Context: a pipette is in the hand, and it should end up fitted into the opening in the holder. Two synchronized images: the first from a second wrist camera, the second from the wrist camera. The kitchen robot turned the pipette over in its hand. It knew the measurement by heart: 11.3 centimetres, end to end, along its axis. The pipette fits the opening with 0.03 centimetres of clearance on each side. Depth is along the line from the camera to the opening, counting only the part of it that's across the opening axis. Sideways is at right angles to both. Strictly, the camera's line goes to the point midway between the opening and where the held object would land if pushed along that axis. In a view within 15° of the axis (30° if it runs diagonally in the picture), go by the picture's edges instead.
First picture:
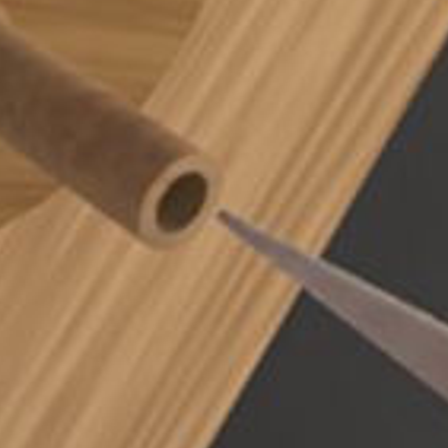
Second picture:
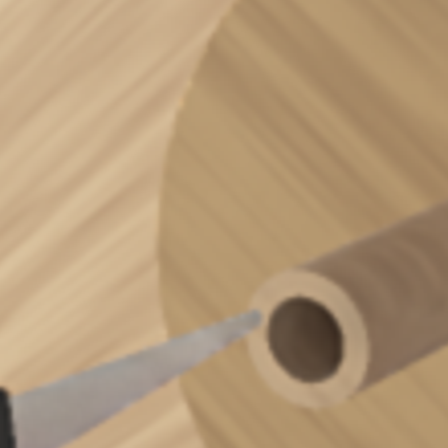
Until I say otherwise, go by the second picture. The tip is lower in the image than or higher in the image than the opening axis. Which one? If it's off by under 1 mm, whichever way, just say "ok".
higher
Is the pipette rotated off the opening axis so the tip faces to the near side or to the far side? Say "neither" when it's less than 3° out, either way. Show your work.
Tip at (256, 317)
30 mm back along its center line: (62, 411)
If it were straight, that would be at (64, 406)
The difference has a component of 4.1 px to the far side
At about 7.35 px/mm, that's 4.1 / 7.35 = 0.6 mm
Its rear end leans asin(0.6 / 30) = 1° that way, so its tip points to the near side
Final answer: neither
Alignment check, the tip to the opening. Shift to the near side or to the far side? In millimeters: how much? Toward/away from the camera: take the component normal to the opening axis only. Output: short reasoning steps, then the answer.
The second picture: tip at (256, 317), opening at (305, 340)
The first picture: tip at (221, 215), opening at (182, 202)
Let g be the gap along the axis, d the offset away from the second picture's camera, and s the offset downward in the second picture
s ≈ -4.3 mm
In the second picture it looks 3.4 mm out along the axis: 0.63 g + 0.78 d + 0.01 s = 3.4
In the first picture it looks 5.4 mm out along the axis: 0.8 g - 0.01 d - 0.6 s = 5.4
Solving: g = 3.5 mm, d = 1.6 mm
Final answer: 1.6 mm to the near side
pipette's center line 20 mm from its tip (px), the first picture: (324, 281)
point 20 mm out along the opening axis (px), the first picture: (283, 272)
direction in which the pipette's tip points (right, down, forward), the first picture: [-0.74, -0.35, 0.57]
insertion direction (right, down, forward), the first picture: [-0.74, -0.37, 0.57]
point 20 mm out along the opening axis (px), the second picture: (185, 398)
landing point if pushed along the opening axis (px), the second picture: (276, 308)
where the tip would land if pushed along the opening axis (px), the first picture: (203, 203)
